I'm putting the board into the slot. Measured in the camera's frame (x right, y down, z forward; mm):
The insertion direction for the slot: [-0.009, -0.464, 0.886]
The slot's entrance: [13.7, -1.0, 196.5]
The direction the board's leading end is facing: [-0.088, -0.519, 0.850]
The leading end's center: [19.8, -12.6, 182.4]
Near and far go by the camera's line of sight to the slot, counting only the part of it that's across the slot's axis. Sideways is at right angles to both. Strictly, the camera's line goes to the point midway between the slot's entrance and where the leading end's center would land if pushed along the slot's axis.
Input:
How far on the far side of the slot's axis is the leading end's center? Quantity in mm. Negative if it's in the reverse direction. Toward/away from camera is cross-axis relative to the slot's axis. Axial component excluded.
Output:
-15.0

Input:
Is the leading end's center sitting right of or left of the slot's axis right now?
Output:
right

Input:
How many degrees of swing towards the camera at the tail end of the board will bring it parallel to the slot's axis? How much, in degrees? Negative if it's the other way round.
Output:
5

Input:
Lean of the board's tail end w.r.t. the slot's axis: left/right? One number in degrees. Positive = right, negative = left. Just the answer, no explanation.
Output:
4
